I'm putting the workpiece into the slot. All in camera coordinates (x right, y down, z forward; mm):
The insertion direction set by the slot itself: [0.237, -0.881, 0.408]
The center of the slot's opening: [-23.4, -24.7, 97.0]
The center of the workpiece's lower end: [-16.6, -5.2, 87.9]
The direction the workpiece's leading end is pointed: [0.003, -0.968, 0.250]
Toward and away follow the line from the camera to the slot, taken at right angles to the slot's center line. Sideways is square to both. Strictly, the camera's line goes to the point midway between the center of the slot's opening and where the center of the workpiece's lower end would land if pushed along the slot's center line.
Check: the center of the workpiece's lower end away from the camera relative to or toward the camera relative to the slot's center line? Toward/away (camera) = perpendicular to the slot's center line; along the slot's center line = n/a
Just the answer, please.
Toward
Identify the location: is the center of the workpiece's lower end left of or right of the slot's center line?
Right
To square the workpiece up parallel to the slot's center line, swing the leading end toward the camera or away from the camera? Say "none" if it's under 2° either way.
Away
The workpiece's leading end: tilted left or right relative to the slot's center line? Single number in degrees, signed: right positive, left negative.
-16
